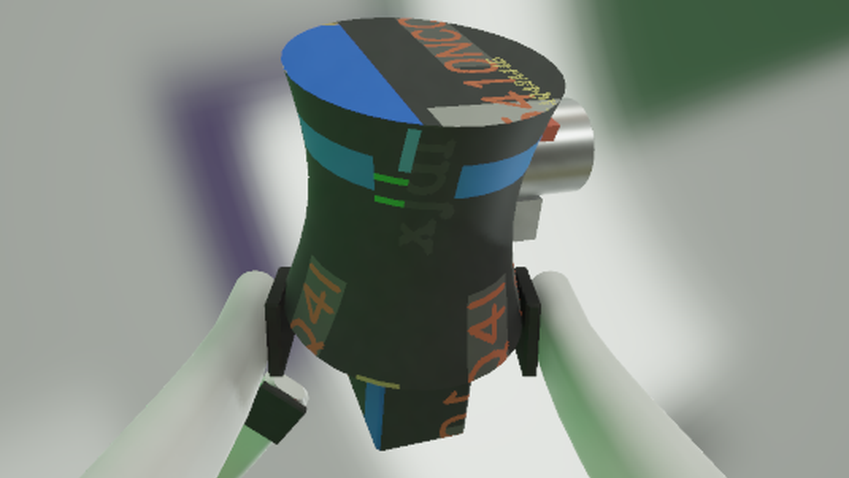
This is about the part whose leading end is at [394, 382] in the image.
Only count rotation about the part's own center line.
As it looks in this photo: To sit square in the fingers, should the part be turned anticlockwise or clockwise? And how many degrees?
19° clockwise
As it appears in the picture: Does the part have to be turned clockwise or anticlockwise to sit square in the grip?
Clockwise
